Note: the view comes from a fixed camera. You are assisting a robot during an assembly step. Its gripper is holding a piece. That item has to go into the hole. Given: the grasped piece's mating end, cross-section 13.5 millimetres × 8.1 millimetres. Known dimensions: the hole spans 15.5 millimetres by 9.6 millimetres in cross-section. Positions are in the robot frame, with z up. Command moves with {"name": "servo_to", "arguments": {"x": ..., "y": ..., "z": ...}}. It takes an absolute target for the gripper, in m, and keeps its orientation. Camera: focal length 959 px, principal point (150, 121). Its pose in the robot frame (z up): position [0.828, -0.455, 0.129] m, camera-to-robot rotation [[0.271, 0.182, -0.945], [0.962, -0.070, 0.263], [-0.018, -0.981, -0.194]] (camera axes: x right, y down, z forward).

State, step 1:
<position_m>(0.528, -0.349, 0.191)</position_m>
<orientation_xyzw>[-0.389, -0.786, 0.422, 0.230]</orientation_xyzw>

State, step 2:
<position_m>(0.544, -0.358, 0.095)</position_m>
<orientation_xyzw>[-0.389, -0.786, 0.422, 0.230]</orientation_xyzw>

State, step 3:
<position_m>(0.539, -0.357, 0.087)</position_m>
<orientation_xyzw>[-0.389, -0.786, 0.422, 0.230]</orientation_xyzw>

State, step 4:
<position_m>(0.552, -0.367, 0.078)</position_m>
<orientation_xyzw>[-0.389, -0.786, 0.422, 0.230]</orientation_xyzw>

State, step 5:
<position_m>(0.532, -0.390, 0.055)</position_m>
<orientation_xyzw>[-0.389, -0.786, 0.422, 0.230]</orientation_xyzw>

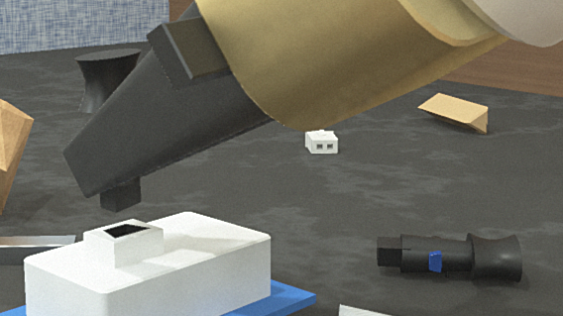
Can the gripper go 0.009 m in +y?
{"name": "servo_to", "arguments": {"x": 0.532, "y": -0.381, "z": 0.055}}
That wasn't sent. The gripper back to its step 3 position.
{"name": "servo_to", "arguments": {"x": 0.539, "y": -0.357, "z": 0.087}}
